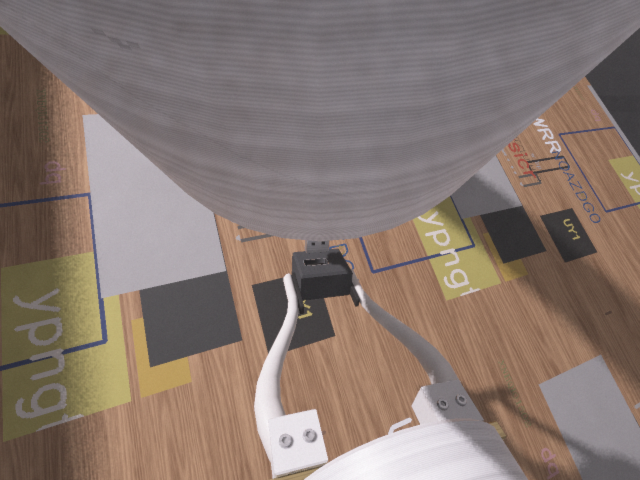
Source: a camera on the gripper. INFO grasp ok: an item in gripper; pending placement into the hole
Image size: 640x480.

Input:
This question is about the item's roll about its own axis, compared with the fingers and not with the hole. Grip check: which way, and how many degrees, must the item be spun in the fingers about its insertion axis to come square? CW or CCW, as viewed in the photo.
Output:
CW 15°

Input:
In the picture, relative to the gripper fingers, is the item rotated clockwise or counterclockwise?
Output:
It's rotated counterclockwise.

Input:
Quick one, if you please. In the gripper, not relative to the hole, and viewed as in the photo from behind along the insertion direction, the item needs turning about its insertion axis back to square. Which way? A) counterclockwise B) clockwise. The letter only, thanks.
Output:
B
